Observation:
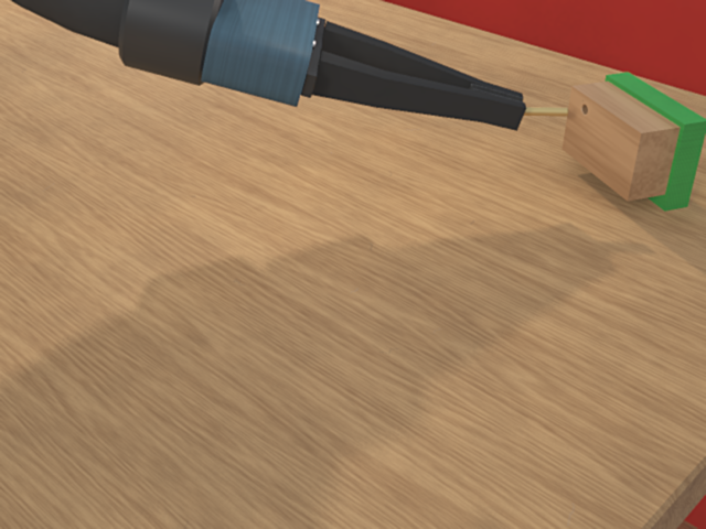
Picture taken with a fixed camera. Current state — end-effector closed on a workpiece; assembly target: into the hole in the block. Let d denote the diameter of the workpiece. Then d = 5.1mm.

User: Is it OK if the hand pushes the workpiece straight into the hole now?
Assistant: No. Tilt the workpiece's back end 9.1 degrees down in the image and 20.0 degrees toward the camera, pivoting on its tip. Move the workpiece 2 mm away from the camera. Then slide it straight in.
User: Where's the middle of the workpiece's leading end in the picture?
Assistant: [567, 111]
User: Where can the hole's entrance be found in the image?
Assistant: [584, 109]
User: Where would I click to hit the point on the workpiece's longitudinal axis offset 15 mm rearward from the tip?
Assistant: [542, 111]
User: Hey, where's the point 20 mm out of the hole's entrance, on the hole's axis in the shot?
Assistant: [555, 113]
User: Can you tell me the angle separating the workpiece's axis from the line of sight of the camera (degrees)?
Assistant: 78.5 degrees
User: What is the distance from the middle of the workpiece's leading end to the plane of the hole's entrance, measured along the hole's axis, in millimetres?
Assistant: 13 mm
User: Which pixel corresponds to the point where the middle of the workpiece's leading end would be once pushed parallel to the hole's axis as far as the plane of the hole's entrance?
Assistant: [586, 109]
